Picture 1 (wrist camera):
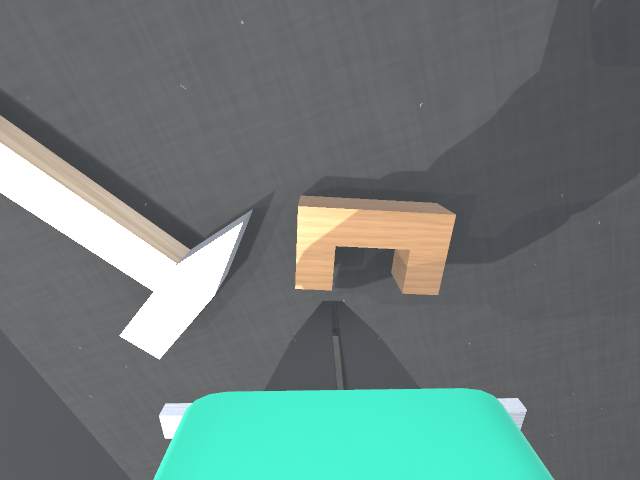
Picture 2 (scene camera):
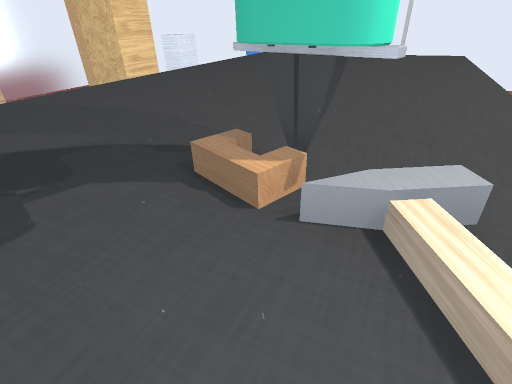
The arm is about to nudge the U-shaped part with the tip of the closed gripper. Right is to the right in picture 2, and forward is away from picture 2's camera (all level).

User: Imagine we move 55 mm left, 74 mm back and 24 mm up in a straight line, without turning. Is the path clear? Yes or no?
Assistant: No
